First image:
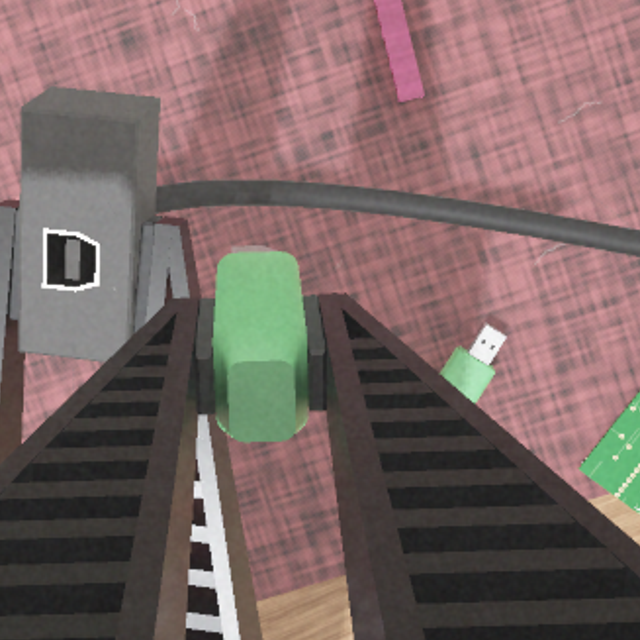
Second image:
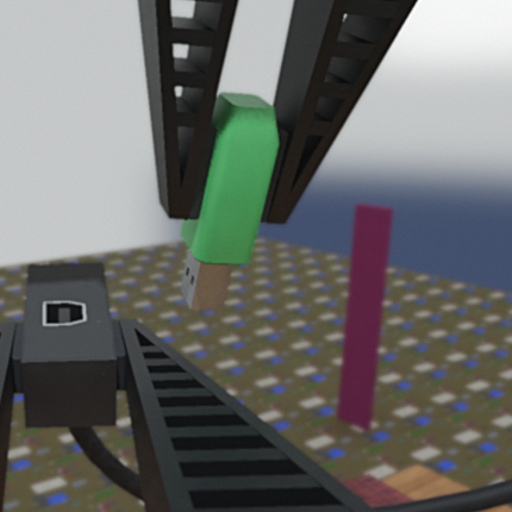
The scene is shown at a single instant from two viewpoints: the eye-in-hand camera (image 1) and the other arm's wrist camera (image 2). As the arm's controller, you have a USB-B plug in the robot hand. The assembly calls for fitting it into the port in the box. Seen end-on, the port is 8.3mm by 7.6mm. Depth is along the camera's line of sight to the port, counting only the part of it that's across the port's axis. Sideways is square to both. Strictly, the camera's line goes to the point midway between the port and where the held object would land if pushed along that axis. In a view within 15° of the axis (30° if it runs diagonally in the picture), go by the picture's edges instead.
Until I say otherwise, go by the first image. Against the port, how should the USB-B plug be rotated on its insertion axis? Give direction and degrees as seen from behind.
Clockwise 6°
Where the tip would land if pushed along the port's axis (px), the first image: [258, 269]
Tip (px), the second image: [202, 300]
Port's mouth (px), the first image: [71, 261]
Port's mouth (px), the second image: [64, 313]
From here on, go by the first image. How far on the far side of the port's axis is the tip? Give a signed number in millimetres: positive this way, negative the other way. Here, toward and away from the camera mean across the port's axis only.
-14.0
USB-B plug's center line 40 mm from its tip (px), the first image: [261, 394]
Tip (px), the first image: [257, 270]
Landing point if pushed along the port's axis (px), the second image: [201, 303]
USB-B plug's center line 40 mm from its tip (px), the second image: [244, 109]
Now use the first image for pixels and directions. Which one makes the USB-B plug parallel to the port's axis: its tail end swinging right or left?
Left
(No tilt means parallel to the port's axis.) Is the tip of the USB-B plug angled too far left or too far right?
Too far left
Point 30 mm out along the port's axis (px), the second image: [59, 173]
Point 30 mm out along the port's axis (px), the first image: [7, 340]
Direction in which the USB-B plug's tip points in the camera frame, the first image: [-0.01, -0.32, 0.95]
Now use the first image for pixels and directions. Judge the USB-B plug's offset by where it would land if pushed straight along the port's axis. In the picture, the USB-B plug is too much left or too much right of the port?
Too much right
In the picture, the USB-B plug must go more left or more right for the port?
More left
